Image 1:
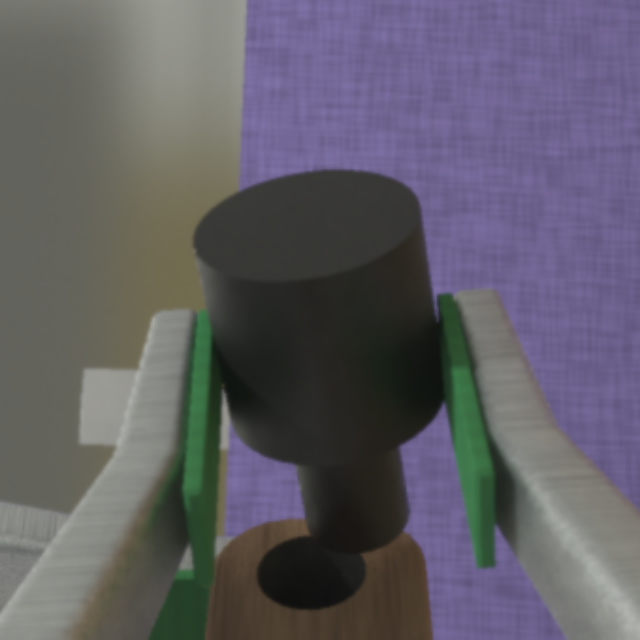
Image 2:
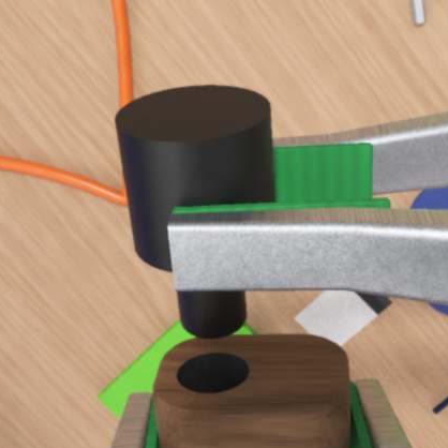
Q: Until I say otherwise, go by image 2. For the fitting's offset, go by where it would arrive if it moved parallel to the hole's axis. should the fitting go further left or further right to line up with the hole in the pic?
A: further left

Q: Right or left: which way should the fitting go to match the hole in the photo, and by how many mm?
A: Left, 1 mm

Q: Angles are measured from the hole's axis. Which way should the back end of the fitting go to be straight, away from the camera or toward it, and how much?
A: Away from the camera, 5 degrees.

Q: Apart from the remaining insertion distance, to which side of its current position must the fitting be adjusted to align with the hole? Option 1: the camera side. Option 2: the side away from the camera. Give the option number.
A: 1

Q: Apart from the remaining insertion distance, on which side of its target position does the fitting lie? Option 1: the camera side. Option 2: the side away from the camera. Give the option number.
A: 2
